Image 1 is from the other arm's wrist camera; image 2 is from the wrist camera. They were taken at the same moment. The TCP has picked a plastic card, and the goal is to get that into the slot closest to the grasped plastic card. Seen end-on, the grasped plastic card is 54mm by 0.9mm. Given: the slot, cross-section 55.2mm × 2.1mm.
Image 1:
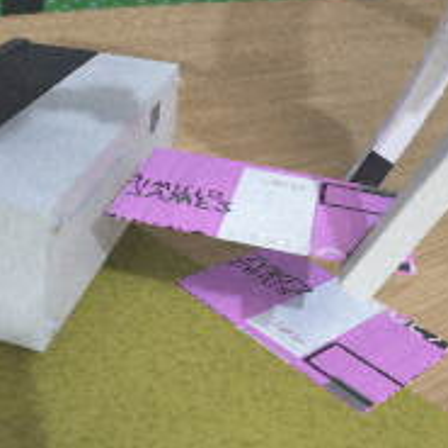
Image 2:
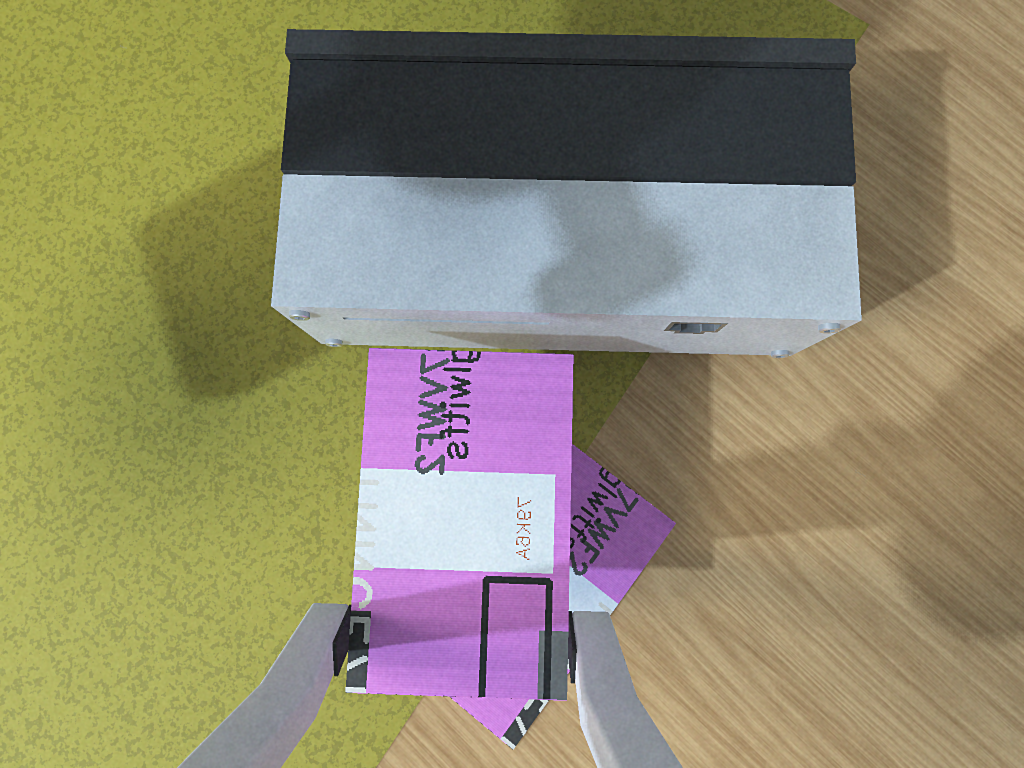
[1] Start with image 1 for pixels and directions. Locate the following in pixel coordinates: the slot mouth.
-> (99, 183)
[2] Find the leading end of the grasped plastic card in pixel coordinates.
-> (132, 177)
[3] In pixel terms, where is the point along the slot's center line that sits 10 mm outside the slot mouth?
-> (131, 189)
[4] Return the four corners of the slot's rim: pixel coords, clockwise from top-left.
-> (125, 149), (125, 155), (67, 226), (68, 219)
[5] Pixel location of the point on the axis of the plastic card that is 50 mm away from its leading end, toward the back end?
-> (293, 208)
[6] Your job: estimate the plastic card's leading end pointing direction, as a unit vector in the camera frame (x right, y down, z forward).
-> [-0.94, -0.18, 0.30]
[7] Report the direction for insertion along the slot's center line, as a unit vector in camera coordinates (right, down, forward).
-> [-0.94, -0.17, 0.30]
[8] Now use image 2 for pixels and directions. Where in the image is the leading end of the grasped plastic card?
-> (471, 351)
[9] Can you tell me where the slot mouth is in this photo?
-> (446, 321)
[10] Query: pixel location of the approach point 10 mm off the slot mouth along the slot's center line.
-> (444, 357)
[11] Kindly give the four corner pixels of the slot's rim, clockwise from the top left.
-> (343, 317), (548, 322), (548, 324), (345, 319)
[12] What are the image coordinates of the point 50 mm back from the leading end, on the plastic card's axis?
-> (462, 545)
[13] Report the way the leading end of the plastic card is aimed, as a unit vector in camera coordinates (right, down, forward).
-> [0.03, -0.99, 0.16]
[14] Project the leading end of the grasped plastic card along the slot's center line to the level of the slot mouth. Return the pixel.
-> (472, 320)
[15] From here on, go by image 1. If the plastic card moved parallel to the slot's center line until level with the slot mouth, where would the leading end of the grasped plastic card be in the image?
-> (107, 172)
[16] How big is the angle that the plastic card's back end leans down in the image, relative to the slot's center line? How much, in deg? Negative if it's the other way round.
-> 0.3
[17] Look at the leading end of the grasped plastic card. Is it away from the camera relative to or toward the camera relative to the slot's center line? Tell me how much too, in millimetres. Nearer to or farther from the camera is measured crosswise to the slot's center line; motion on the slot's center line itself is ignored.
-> Away, 6.1 mm
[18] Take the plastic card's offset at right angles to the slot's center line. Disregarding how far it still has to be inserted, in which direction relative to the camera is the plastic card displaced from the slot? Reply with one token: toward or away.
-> away
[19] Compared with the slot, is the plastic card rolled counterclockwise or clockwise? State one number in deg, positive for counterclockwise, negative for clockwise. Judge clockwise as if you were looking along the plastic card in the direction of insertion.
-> -0.5
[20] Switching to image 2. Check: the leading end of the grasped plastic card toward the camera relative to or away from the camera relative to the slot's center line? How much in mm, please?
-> Toward, 1.5 mm
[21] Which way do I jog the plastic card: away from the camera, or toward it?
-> away
